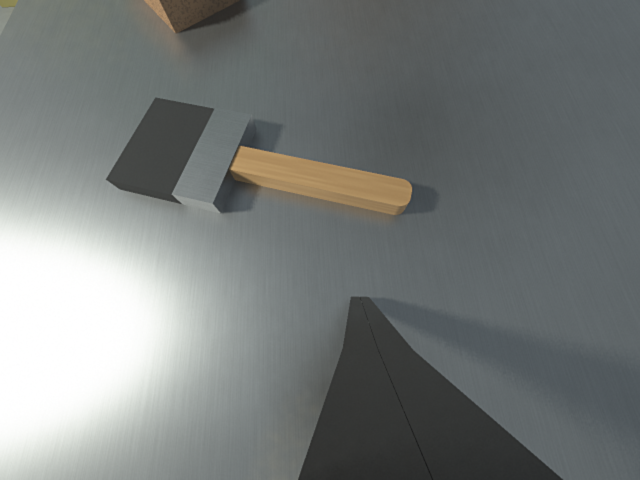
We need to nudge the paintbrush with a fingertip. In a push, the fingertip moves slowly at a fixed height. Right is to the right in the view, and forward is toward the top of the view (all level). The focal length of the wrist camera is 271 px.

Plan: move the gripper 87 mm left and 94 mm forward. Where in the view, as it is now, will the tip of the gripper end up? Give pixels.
(218, 154)

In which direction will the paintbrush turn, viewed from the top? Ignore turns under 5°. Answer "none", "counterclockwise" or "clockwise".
none
